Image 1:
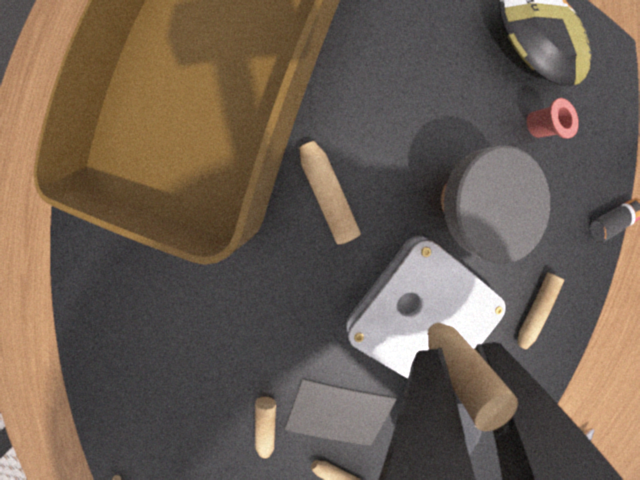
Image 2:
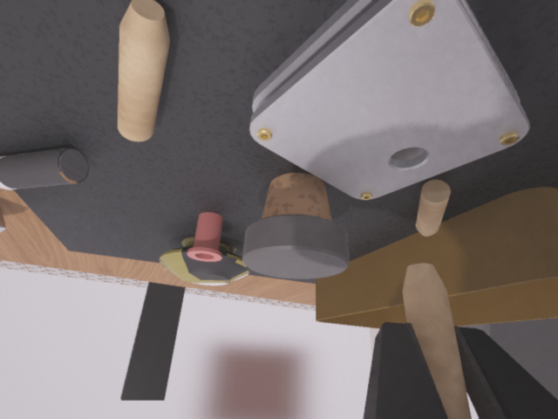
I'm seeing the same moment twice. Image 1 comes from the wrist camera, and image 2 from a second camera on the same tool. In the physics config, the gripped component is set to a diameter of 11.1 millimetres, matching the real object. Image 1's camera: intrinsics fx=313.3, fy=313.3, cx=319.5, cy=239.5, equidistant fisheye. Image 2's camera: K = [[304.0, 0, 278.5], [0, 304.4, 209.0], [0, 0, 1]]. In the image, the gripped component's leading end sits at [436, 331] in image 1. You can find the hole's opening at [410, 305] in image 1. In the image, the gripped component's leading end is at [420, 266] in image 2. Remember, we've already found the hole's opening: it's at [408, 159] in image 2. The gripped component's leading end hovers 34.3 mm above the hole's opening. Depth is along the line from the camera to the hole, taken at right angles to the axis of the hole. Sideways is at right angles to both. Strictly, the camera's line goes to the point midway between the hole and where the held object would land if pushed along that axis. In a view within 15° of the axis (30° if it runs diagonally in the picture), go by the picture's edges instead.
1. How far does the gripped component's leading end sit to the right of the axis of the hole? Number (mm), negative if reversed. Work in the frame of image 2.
-1.7

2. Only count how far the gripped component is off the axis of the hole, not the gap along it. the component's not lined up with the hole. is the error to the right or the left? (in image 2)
to the left

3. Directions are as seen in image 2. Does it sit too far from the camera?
Yes.

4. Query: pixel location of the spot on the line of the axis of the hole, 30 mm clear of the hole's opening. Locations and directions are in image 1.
[432, 336]

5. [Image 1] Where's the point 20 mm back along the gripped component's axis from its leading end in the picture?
[459, 361]

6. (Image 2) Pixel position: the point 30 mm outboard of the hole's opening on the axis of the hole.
[423, 247]

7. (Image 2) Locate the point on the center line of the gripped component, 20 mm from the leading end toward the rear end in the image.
[432, 343]

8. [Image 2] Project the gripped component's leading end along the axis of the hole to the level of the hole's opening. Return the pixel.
[403, 166]

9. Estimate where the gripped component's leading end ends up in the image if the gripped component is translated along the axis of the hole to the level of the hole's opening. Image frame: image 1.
[410, 296]
